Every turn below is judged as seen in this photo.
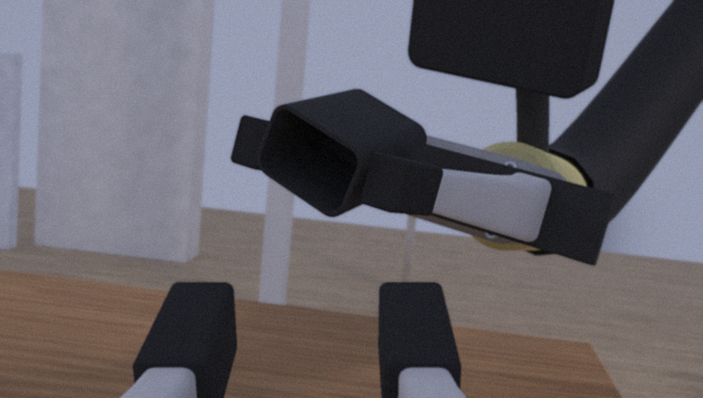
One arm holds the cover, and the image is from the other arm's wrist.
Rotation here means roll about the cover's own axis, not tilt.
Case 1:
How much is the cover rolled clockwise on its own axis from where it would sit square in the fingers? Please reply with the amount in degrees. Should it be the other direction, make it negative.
17
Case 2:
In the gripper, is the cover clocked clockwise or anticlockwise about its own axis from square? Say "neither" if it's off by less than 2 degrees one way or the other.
clockwise
